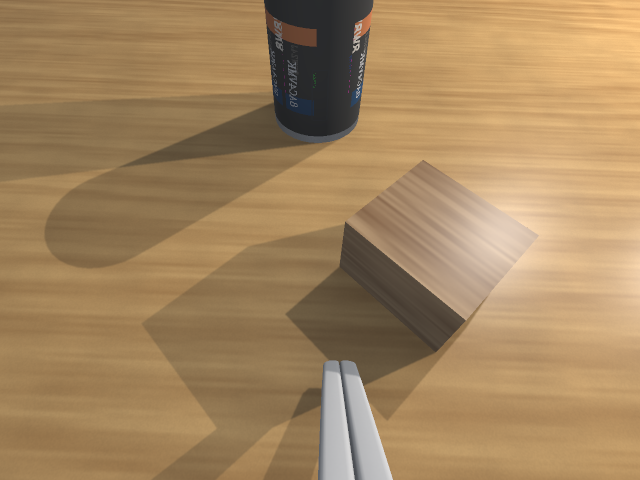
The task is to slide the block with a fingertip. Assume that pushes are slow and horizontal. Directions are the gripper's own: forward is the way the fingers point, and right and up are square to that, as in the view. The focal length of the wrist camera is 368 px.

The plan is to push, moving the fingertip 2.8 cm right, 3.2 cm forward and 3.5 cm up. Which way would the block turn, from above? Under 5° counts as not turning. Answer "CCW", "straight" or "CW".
CW

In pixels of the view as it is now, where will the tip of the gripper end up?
[398, 259]

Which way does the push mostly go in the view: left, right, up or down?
up

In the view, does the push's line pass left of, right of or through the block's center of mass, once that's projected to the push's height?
Left of it
